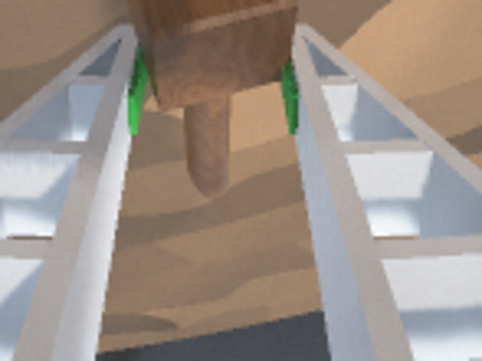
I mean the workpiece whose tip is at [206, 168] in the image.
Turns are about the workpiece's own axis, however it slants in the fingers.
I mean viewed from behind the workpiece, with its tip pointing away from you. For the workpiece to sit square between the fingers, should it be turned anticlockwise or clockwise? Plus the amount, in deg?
Clockwise, 17°

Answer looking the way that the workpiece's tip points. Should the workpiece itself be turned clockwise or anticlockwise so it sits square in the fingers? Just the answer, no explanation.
Clockwise
